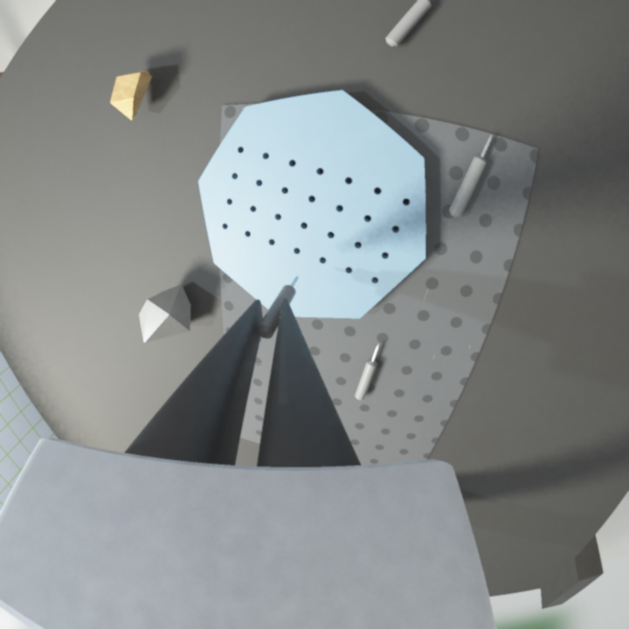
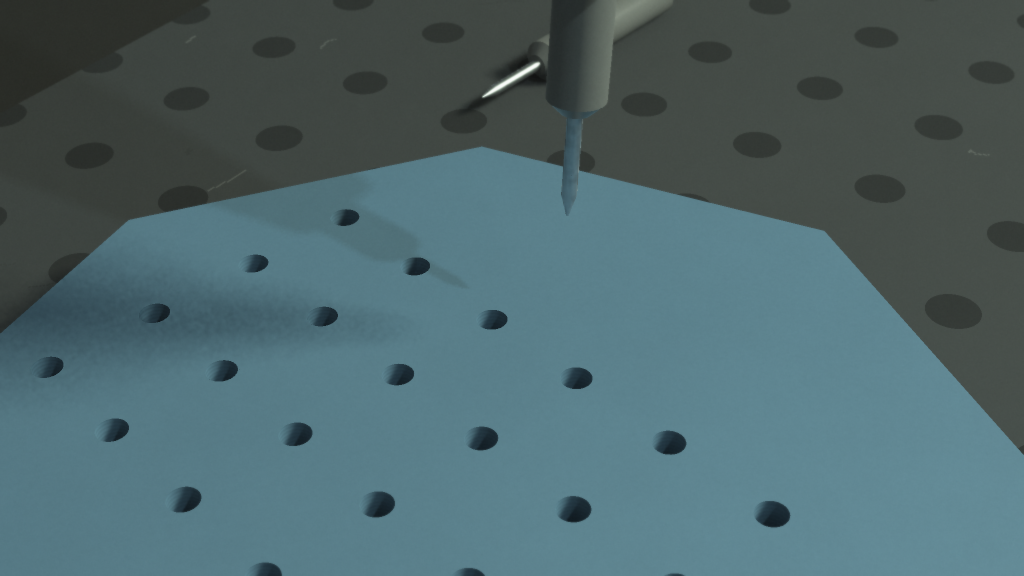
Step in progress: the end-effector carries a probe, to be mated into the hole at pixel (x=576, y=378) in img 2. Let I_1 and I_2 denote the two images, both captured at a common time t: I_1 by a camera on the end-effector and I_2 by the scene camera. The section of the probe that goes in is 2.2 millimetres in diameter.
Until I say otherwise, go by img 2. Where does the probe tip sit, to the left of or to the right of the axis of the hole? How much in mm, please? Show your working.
Tip at (567, 215), hole at (576, 378)
Gap along the axis ≈ 20.3 mm
Pushed straight in, it lands at (566, 328)
Its miss has a component of 10.4 px left
Scale that way ≈ 6.94 px/mm
Offset = 10.4 / 6.94 = 1.5 mm
Answer: left, 1.5 mm
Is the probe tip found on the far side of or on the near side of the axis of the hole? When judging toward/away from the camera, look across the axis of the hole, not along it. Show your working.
Img 2: tip at (567, 215), hole at (576, 378)
Img 1: tip at (297, 275), hole at (296, 251)
Let g be the gap along the axis, d the offset away from img 2's camera, and s the offset to the right in img 2
s ≈ -1.5 mm
In img 2 it looks 22.5 mm out along the axis: 0.75 g + 0.66 d = 22.5
In img 1 it looks 11.0 mm across the axis (right is positive): 0.96 d - 0.29 s = 11.0
Solving: g = 20.3 mm, d = 11.0 mm
Answer: far side
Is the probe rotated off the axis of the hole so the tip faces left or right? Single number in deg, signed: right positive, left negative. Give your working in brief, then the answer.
Tip at (567, 215)
30 mm back along its center line: (583, 12)
If it were straight, that would be at (569, 23)
The difference has a component of 14.1 px right
At about 7.83 px/mm, that's 14.1 / 7.83 = 1.8 mm
Its tail end leans asin(1.8 / 30) = 3° that way, so its tip points left
Answer: -3
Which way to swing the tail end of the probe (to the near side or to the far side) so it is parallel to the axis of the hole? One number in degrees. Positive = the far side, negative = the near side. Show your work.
If it were straight, the probe would be seen about 54° from end-on
It's seen about 61° from end-on
Its tail end leans 61 - 54 = 7° to the far side, so its tip points to the near side
Answer: -7
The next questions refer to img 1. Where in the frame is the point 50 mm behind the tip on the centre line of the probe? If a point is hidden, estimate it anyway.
(268, 325)
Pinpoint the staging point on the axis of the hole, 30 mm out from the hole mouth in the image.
(281, 266)
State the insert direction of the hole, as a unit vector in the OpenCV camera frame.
[0.24, -0.46, 0.85]
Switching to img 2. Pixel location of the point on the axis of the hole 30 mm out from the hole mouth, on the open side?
(578, 204)
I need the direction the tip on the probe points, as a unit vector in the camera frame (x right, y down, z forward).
[-0.05, 0.85, 0.53]
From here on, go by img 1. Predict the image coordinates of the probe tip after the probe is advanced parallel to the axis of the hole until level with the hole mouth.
(306, 264)
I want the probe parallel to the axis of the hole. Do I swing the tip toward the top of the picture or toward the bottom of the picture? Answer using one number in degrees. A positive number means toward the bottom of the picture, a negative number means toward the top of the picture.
7
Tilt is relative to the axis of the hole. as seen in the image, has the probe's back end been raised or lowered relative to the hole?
it's been lowered.
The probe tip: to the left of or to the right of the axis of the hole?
right
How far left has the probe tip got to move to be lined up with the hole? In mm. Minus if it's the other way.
6.7
